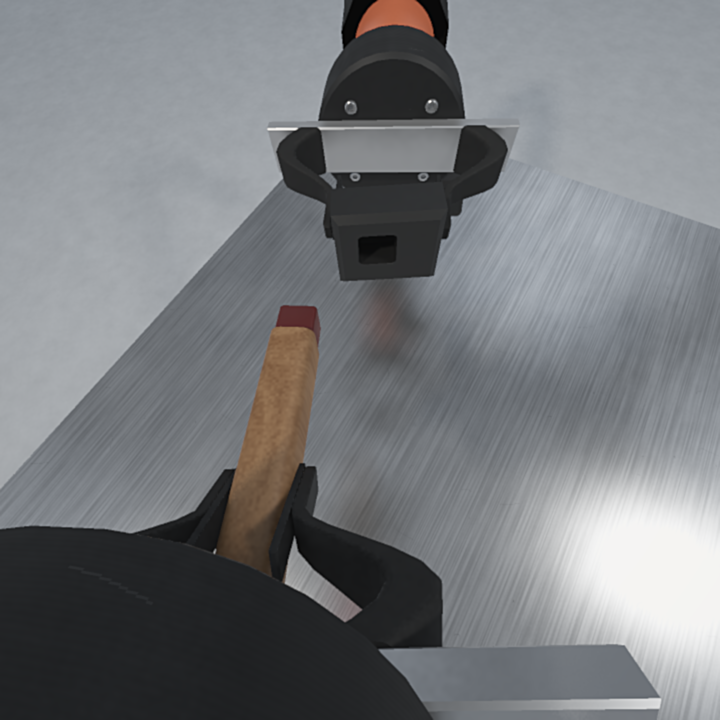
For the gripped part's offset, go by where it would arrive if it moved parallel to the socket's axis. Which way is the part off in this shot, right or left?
It's off to the left.
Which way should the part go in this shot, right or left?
It should go right.
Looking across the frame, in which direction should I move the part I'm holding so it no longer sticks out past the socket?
To the right.
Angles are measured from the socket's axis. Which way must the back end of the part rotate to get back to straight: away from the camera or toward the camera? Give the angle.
Away from the camera, 6°
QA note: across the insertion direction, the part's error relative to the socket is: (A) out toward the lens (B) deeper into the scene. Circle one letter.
B
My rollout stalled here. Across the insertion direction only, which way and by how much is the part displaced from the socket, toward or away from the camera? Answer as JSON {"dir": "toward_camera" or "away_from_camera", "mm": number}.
{"dir": "away_from_camera", "mm": 4}
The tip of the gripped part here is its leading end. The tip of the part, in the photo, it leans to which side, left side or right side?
right
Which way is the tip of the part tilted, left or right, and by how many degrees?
Right, 5 degrees
